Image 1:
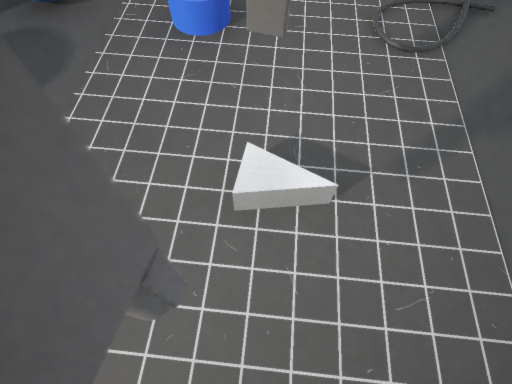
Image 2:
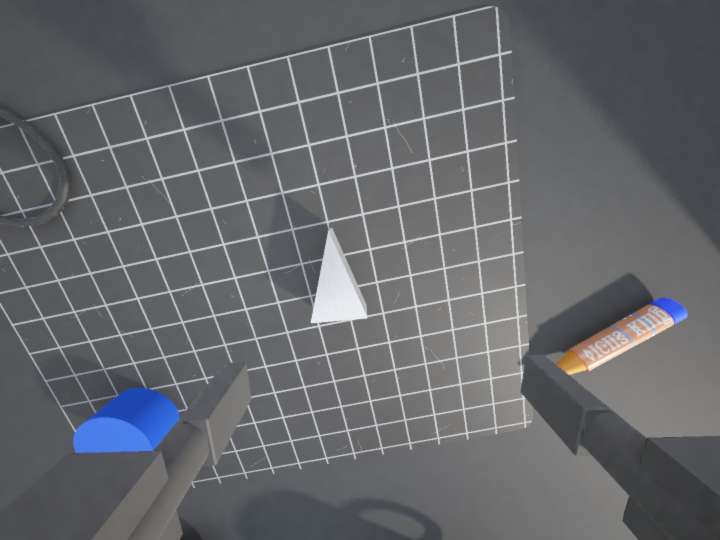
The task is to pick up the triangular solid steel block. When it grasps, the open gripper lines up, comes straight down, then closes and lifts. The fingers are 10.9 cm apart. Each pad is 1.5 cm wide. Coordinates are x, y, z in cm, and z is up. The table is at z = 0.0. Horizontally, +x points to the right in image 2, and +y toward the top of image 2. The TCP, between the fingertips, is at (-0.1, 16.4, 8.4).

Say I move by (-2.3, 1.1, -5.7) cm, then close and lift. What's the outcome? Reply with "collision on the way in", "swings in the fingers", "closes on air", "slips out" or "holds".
closes on air
